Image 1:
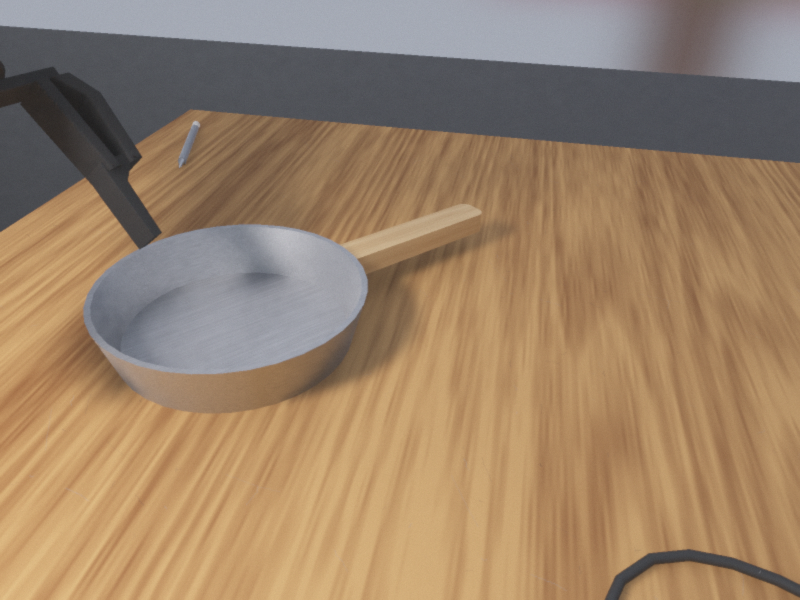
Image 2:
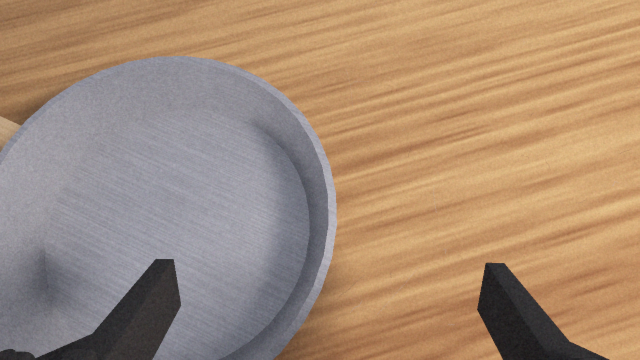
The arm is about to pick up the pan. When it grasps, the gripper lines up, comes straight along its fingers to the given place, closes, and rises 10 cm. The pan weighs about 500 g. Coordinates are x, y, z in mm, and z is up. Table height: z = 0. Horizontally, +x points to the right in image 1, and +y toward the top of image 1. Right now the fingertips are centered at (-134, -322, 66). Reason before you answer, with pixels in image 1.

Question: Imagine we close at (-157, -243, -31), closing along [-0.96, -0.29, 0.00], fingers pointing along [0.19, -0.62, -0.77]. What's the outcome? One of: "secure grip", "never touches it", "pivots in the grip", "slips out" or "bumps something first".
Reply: Open fingertips: (42, 357) and (198, 334)
Their height above the table: -31 mm
Way in: a finger hits the table at (28, 288).
Answer: bumps something first
